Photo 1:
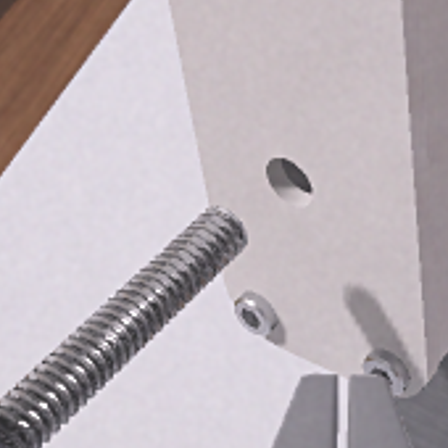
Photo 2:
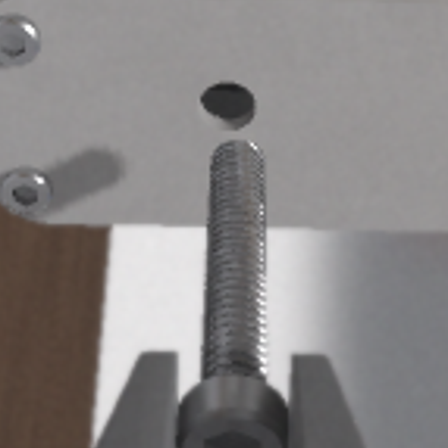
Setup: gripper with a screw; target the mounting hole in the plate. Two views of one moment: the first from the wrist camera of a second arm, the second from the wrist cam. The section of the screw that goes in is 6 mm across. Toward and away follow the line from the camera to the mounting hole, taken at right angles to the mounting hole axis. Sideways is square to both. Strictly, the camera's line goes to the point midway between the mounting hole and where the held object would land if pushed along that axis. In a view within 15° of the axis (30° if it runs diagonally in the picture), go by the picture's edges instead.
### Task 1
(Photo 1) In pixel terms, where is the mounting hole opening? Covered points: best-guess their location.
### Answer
(289, 182)

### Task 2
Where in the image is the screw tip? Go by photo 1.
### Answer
(227, 227)

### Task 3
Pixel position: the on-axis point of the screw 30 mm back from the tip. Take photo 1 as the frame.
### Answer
(28, 416)

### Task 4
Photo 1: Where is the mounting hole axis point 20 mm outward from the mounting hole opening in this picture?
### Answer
(170, 285)

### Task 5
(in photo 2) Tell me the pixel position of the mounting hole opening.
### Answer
(227, 107)

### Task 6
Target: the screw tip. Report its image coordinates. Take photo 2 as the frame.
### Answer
(237, 159)

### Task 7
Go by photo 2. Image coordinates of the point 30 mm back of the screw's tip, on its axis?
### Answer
(234, 358)

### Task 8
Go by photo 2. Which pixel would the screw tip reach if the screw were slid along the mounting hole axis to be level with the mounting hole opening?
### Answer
(239, 109)

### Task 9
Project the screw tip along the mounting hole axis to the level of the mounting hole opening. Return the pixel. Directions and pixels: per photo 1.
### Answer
(289, 173)

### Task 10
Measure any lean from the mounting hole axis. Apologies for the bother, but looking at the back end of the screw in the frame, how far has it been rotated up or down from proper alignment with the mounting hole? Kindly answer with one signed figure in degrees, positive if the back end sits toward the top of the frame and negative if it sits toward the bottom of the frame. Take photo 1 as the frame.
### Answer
-2°

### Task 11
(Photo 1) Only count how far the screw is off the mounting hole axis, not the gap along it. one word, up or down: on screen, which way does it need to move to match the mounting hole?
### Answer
down

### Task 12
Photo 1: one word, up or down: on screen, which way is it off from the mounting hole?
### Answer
up

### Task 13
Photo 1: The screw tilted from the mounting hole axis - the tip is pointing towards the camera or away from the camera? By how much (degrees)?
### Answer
Away, 2°

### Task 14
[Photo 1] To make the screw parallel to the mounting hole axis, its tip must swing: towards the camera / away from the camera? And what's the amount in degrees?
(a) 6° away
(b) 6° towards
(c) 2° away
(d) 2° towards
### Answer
d

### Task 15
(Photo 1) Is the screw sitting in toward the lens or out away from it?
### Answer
in

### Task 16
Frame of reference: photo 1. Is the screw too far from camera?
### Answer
No

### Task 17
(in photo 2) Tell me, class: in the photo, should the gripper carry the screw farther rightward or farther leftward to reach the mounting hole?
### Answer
It should carry it farther leftward.

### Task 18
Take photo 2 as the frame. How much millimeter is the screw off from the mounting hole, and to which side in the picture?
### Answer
1.4 mm to the right
